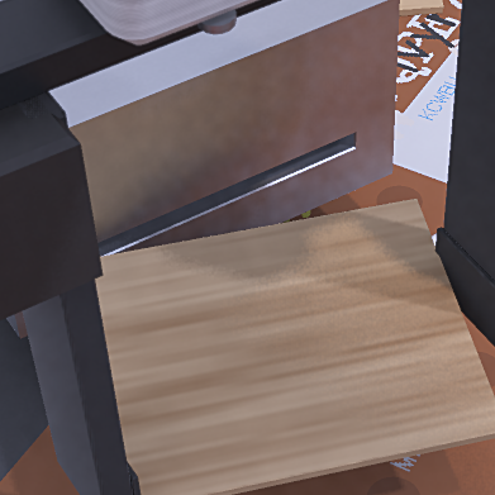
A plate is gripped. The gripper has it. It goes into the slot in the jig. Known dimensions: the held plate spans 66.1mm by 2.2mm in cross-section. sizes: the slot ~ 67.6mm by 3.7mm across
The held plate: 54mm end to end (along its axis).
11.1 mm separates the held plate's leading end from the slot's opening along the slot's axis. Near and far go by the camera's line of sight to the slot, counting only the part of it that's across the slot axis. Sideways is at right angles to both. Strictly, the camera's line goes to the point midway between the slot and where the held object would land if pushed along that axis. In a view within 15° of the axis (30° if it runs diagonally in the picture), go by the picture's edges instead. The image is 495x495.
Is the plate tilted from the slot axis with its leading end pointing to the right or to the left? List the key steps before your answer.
Leading end at (249, 232)
50 mm back along its center line: (319, 452)
If it were straight, that would be at (398, 403)
The difference has a component of 91.9 px to the left
At about 5.79 px/mm, that's 91.9 / 5.79 = 15.9 mm
Its tail end leans asin(15.9 / 50) = 19° that way, so its leading end points to the right
So: Right

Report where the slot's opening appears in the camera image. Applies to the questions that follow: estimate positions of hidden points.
(208, 204)

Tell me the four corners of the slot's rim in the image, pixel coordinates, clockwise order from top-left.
(48, 265), (354, 133), (354, 147), (51, 279)

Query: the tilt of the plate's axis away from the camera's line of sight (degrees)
52

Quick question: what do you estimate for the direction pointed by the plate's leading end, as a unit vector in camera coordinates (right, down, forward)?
[-0.26, -0.83, 0.49]

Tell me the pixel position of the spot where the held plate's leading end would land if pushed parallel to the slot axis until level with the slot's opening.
(220, 198)
